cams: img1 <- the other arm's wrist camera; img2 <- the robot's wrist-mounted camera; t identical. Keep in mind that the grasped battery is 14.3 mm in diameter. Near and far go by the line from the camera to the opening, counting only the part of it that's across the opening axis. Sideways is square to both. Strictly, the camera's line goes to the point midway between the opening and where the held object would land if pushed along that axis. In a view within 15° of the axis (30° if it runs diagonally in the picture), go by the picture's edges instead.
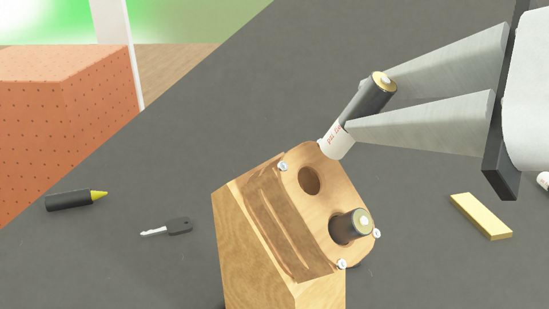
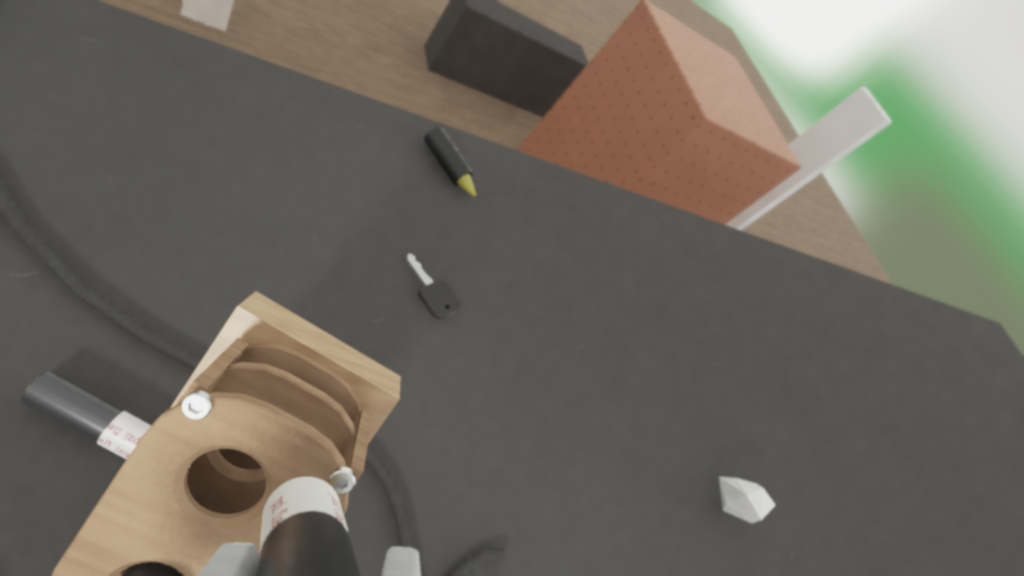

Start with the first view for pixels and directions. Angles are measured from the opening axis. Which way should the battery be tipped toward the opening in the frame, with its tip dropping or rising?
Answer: rising
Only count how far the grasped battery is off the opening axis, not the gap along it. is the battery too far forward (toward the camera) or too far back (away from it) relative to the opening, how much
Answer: too far back, 14.6 mm
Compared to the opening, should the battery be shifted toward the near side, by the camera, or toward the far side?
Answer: Toward the near side, 14.6 mm.
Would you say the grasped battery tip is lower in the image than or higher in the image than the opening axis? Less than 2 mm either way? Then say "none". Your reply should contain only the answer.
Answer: higher
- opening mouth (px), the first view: (311, 179)
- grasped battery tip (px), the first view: (331, 149)
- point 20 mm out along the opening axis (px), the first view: (336, 166)
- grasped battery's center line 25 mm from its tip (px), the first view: (356, 117)
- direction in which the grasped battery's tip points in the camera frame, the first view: [-0.42, 0.62, 0.66]
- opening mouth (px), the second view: (223, 487)
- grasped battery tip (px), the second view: (302, 513)
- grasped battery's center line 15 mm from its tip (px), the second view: (305, 543)
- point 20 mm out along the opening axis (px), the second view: (186, 550)
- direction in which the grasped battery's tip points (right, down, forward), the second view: [-0.37, 0.01, 0.93]
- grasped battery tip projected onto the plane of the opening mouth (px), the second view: (309, 489)
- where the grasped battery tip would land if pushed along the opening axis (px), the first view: (320, 155)
